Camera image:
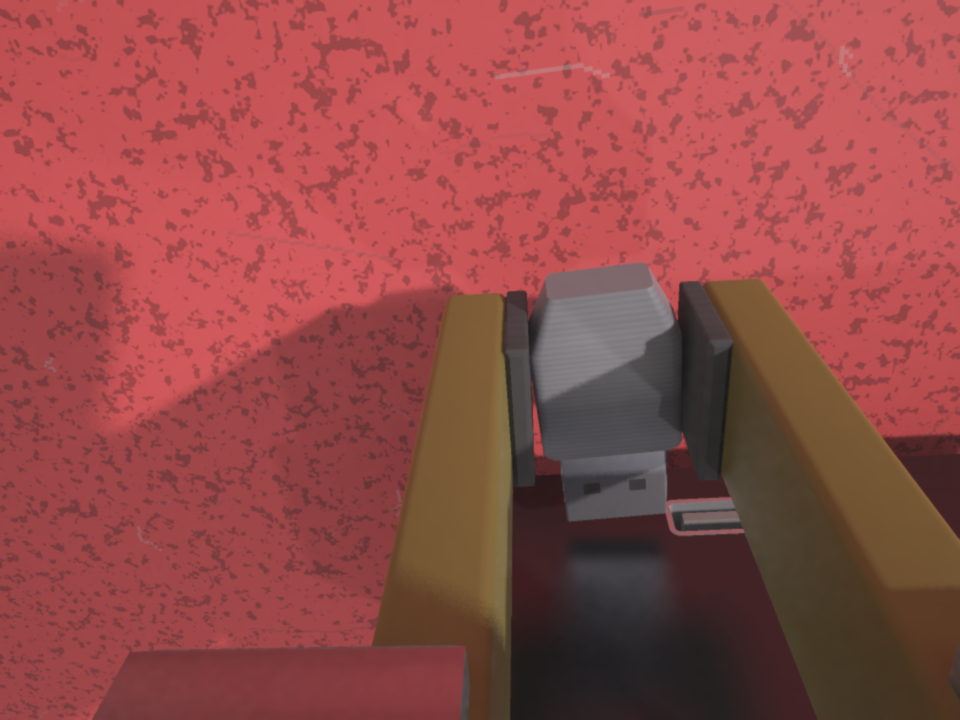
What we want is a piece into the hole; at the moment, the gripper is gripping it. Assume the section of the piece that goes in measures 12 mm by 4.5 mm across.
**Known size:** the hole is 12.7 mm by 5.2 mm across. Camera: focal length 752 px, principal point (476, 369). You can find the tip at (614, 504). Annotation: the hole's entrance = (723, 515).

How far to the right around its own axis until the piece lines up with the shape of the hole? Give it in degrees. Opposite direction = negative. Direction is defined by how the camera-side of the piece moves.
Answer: 0.0
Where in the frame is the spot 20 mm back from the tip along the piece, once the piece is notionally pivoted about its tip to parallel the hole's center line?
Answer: (613, 366)
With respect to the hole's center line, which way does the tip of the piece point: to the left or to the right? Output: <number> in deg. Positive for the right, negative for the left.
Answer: 1.8
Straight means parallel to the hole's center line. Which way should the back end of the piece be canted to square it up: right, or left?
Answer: It should be canted right.
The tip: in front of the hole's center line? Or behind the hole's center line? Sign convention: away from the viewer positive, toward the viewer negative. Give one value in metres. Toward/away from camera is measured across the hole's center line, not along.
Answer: -0.0037
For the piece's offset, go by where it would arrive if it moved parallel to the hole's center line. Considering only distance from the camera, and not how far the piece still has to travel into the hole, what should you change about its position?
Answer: Move it farther from the camera
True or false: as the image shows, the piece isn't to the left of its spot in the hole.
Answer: False
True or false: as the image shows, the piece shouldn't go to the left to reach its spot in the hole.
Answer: True
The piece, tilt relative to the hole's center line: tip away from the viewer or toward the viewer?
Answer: away
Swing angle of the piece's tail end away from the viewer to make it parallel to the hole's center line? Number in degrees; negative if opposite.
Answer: 7.5
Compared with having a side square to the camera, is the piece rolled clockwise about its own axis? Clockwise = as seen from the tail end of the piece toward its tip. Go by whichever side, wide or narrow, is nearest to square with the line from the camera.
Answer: no
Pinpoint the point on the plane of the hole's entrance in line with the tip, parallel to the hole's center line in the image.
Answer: (615, 526)
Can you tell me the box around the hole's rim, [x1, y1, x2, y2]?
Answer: [668, 499, 781, 532]
